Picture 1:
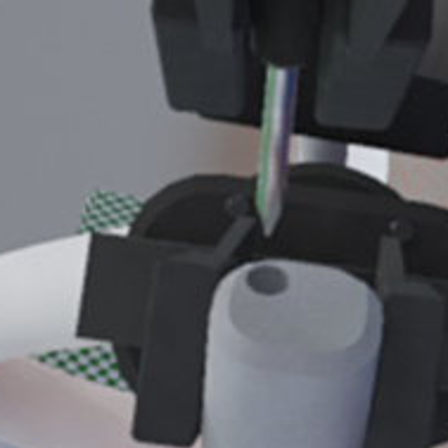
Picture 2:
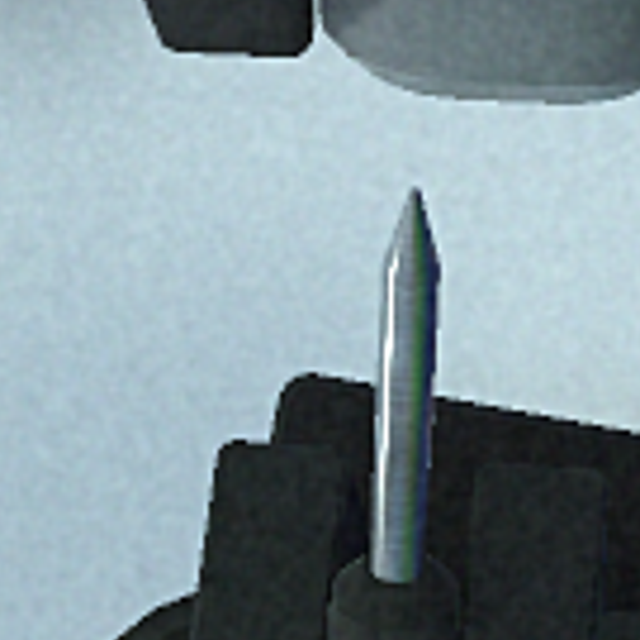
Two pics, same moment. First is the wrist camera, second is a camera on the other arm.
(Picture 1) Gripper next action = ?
It's lined up and straight, so slide it straight in.
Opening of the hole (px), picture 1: (267, 279)
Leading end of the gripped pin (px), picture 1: (267, 234)
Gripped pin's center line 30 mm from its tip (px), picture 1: (285, 43)
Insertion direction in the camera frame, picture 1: [-0.11, 0.81, 0.58]
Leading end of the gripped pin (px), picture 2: (415, 187)
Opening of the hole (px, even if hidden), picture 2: (431, 65)
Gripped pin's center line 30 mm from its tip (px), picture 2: (395, 596)
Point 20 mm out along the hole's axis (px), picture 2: (418, 356)
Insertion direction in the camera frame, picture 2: [0.08, -0.91, -0.42]
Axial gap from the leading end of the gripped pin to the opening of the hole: 8.5 mm
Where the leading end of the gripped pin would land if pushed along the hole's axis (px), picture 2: (420, 61)
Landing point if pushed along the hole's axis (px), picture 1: (262, 282)

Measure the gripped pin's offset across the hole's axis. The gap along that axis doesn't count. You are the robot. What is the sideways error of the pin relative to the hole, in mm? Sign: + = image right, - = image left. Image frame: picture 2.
-0.6 mm

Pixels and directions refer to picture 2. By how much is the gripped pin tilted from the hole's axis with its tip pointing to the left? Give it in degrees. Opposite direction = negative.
0
